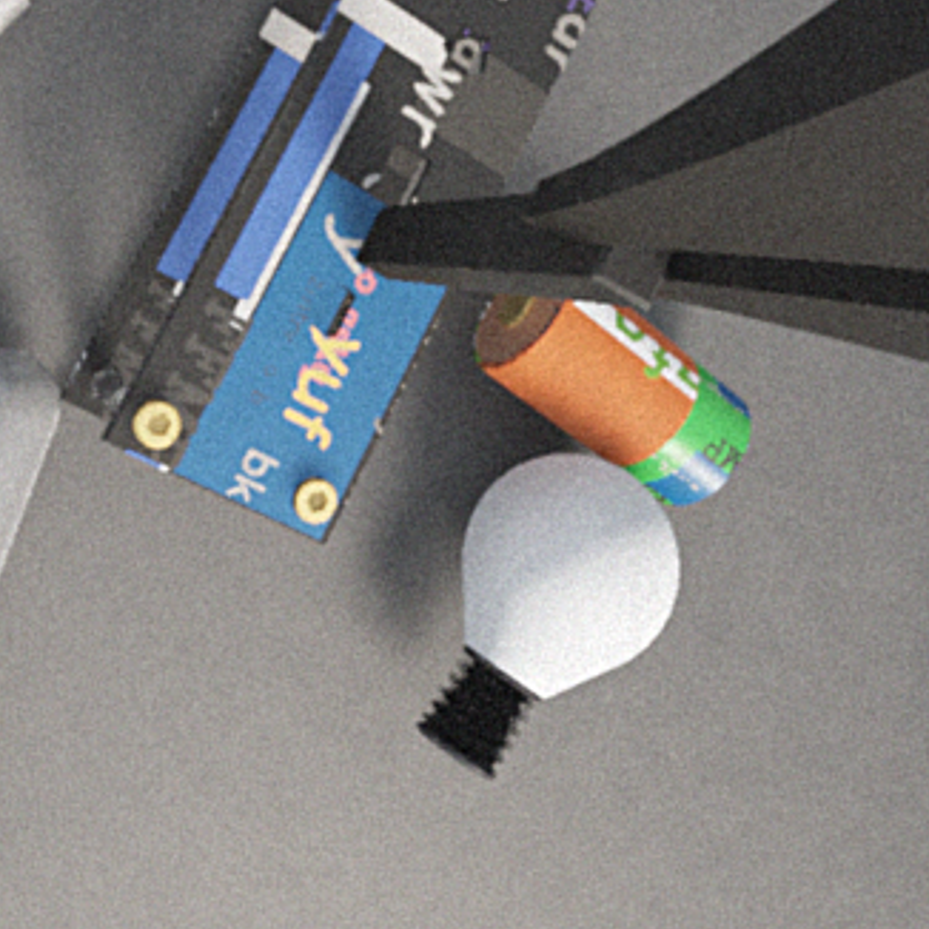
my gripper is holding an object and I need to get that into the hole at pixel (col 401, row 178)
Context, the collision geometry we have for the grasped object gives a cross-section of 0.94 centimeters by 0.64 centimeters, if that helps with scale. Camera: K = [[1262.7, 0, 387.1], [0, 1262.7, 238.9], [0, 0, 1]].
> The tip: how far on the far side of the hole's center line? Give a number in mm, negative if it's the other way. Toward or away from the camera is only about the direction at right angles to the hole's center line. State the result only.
-3

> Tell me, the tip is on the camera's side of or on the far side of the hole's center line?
Camera's side

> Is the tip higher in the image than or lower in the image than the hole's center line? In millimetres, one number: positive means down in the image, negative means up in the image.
10

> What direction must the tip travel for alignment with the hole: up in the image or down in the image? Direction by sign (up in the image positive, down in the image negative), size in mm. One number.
10

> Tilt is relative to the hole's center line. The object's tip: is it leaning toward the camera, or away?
away

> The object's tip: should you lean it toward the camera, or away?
toward

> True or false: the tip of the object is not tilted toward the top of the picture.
True

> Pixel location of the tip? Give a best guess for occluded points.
(384, 243)

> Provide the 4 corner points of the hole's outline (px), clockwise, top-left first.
(398, 140), (432, 161), (404, 216), (370, 195)

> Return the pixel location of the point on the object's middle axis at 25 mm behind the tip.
(434, 243)

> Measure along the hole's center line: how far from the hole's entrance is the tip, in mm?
1 mm

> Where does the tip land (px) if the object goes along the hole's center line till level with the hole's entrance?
(383, 243)
